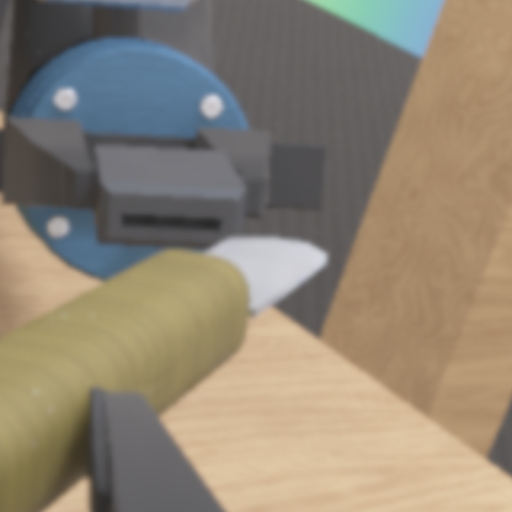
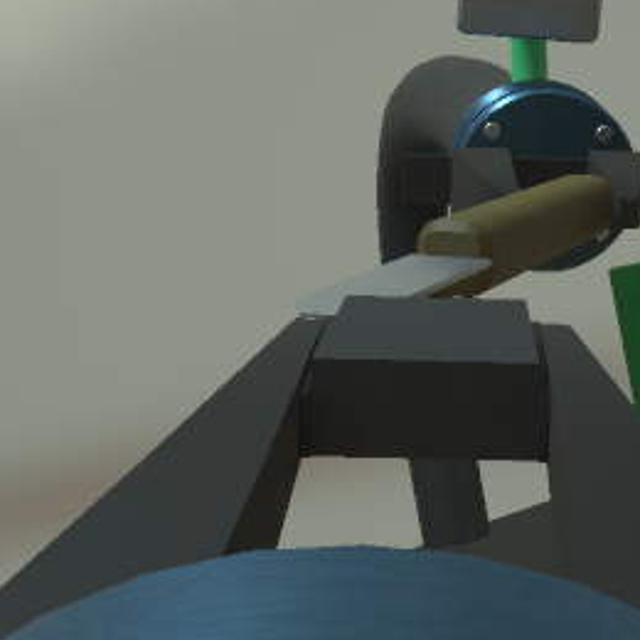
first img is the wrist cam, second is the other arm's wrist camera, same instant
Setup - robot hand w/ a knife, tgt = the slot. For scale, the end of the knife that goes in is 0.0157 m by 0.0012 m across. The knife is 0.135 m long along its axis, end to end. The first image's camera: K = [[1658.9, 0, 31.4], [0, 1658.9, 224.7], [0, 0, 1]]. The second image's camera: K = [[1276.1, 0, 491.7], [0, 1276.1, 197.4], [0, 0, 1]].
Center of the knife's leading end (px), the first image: (289, 242)
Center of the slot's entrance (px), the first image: (171, 222)
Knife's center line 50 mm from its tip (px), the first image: (198, 303)
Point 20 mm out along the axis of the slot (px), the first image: (180, 249)
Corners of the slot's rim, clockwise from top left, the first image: (121, 213), (222, 218), (221, 231), (121, 226)
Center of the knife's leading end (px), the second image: (316, 316)
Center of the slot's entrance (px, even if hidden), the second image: (436, 338)
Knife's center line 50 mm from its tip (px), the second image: (449, 260)
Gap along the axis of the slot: 12 mm
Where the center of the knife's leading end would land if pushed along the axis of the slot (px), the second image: (305, 333)
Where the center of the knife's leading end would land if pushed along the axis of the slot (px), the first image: (279, 226)
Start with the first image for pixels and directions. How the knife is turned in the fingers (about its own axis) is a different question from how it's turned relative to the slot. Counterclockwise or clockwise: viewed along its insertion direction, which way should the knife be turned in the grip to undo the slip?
It should be turned counterclockwise in the grip.
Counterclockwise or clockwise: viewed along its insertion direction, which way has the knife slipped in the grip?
It has slipped clockwise in the grip.
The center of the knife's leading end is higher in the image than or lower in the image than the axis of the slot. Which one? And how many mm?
Lower, 1 mm
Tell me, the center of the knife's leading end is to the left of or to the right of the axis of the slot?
Right
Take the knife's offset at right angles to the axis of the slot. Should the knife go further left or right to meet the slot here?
left
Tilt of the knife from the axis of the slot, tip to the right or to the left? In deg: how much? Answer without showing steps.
Right, 22°
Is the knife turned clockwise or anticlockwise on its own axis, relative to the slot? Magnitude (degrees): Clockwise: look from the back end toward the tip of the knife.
Clockwise, 2°
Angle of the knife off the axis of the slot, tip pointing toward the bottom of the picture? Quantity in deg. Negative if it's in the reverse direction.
3
